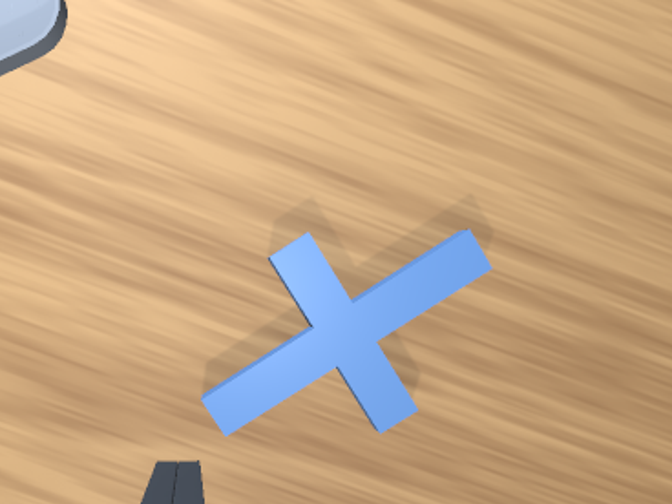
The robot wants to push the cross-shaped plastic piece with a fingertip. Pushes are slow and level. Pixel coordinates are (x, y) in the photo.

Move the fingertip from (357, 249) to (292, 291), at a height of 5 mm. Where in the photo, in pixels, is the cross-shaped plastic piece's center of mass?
(342, 333)

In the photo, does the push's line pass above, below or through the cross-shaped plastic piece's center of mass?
Above it

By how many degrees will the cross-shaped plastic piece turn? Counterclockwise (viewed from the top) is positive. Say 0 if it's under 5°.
23
